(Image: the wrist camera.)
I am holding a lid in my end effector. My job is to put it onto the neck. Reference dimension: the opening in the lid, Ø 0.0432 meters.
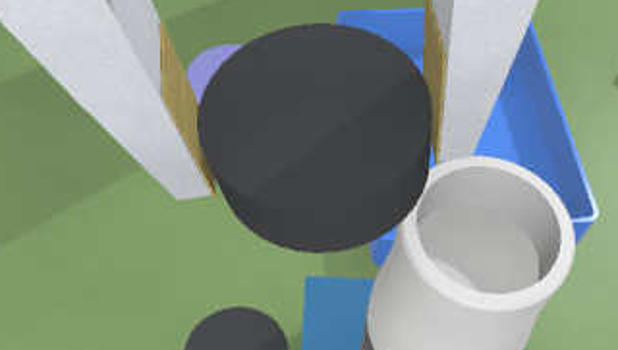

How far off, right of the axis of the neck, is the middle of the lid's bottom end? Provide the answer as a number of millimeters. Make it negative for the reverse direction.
-39.1
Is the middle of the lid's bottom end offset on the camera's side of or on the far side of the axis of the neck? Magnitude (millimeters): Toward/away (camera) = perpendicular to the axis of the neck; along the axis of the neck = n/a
2.8 mm to the far side
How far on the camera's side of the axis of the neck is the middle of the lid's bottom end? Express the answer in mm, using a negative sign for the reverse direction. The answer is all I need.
-2.8
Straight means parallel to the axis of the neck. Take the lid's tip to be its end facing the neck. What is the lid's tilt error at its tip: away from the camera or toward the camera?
The tip is off by 3° away from the camera.
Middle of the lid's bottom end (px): x=325, y=160
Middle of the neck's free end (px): x=489, y=227
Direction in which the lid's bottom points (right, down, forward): [0.00, 0.40, 0.92]
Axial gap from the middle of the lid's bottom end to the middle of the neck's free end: 6.2 mm
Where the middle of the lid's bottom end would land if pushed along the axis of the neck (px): x=324, y=177
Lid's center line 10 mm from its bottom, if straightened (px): x=325, y=130
